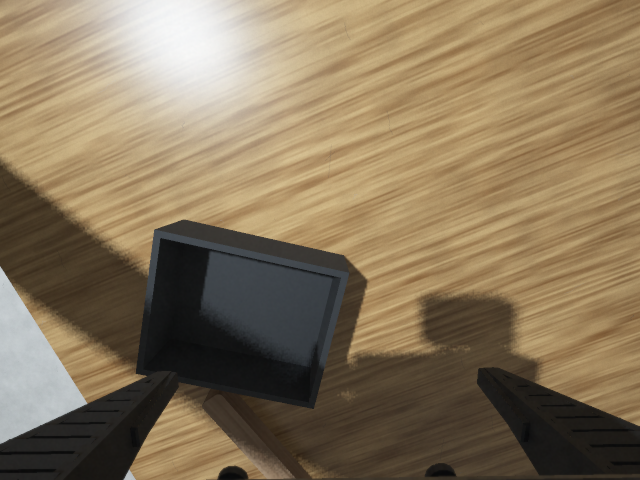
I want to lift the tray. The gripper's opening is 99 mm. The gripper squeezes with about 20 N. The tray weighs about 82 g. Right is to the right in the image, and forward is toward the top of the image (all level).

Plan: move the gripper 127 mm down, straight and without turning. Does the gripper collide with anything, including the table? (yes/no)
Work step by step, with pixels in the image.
Path of the gripper's tip: (327, 377) to (322, 267)
Height above the table: 123 mm to -4 mm
After 121 mm, a finger hits the tray at (250, 274).
Answer: yes

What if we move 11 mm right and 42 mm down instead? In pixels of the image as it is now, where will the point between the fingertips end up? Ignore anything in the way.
(349, 319)

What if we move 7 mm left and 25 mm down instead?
(309, 339)
